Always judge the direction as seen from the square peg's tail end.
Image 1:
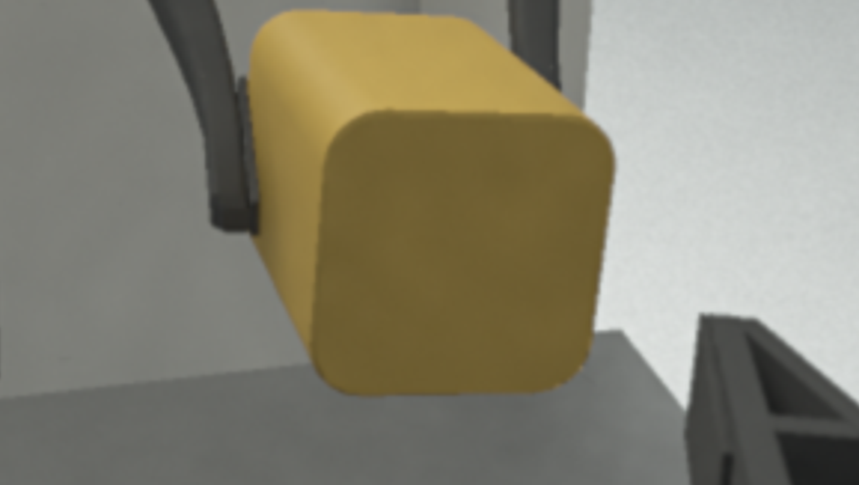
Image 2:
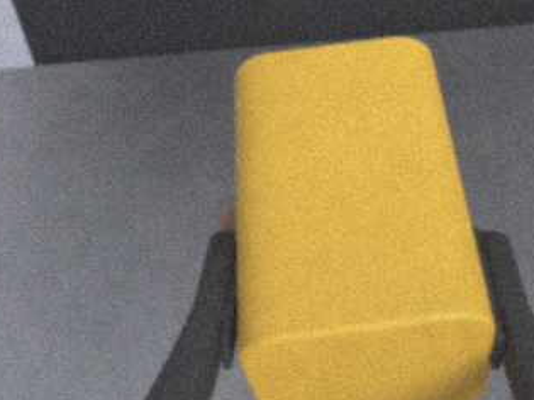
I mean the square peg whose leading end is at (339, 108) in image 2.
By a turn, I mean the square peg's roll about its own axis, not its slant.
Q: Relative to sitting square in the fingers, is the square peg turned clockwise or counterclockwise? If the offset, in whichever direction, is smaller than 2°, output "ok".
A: counterclockwise
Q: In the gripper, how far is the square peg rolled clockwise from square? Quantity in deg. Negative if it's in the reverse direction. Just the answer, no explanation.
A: -5
